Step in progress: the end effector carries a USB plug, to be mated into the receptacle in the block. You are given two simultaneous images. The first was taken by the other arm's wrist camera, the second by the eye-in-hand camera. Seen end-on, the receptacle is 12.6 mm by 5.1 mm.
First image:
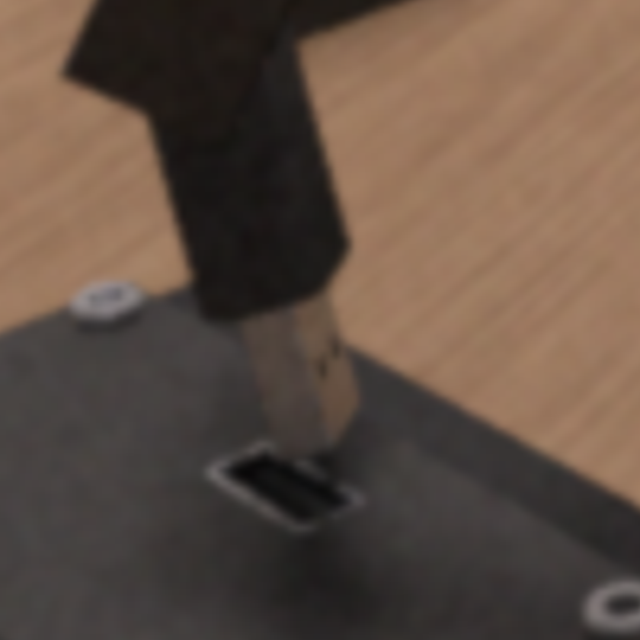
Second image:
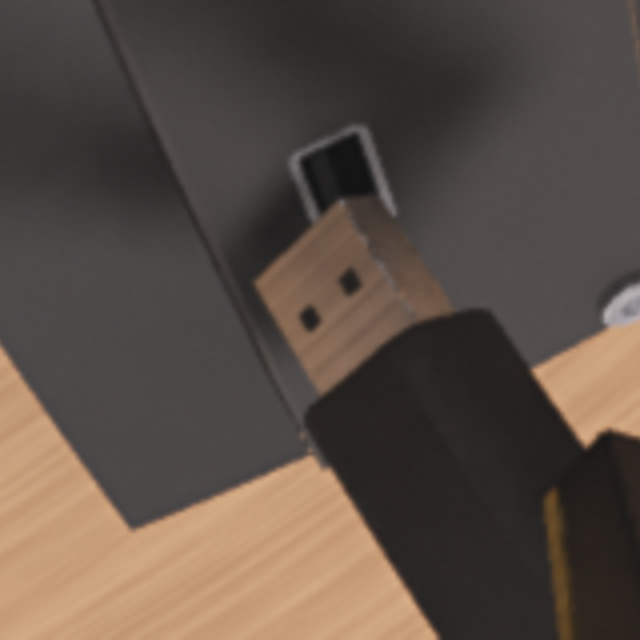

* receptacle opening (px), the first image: (284, 486)
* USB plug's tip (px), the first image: (320, 432)
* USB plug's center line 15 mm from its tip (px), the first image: (269, 251)
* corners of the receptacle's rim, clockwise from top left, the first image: (213, 471), (267, 446), (357, 501), (302, 528)
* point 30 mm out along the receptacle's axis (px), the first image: (246, 132)
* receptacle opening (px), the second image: (344, 189)
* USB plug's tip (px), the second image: (315, 237)
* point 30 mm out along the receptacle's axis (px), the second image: (535, 474)
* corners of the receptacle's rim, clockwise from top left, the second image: (296, 157), (358, 129), (388, 218), (330, 245)
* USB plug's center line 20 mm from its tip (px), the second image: (449, 450)
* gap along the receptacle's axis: 2.9 mm
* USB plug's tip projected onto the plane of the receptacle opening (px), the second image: (299, 211)
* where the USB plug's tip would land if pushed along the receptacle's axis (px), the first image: (323, 466)

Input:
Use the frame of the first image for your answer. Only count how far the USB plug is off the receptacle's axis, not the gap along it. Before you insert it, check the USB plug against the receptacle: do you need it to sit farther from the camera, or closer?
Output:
Closer

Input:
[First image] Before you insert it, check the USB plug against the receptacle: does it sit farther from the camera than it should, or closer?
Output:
Farther

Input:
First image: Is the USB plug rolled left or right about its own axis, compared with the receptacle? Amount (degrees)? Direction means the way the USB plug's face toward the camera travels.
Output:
left, 43°

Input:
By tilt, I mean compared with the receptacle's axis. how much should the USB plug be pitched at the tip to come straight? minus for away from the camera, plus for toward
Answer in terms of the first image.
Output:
-13°

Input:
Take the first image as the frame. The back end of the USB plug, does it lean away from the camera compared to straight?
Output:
Yes

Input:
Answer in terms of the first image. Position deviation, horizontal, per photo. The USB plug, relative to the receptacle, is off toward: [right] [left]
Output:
Right

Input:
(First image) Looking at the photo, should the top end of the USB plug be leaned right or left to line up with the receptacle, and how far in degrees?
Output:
Right, 9°

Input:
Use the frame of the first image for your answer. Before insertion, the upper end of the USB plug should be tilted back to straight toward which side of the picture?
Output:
Right

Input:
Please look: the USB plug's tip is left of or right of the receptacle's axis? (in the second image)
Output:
left

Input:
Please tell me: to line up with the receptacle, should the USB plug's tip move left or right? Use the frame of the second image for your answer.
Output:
right

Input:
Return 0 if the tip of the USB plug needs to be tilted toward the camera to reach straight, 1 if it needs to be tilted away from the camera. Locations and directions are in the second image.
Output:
1

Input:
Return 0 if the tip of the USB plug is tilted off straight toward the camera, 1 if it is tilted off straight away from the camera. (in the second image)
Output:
0
